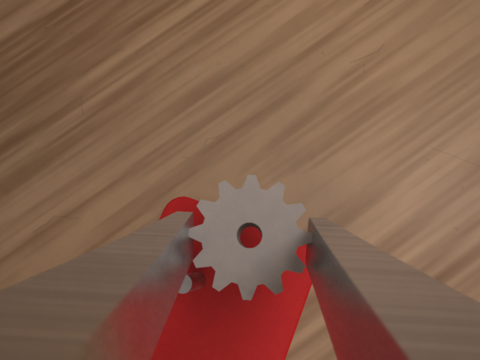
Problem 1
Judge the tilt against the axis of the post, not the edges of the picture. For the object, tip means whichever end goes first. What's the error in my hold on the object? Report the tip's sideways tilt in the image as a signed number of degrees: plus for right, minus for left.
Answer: -3°

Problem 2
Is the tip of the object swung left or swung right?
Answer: It's swung left.

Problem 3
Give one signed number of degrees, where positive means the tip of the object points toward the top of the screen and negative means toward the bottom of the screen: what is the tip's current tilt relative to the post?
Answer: 2

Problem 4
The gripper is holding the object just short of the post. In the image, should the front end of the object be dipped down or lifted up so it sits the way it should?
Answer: down

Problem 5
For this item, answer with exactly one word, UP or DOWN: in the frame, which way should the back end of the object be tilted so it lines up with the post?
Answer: UP

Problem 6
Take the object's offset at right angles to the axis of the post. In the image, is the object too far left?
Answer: No

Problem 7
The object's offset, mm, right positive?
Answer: 25 mm

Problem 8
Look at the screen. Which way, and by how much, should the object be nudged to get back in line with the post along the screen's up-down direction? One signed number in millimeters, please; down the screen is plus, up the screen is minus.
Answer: +16 mm
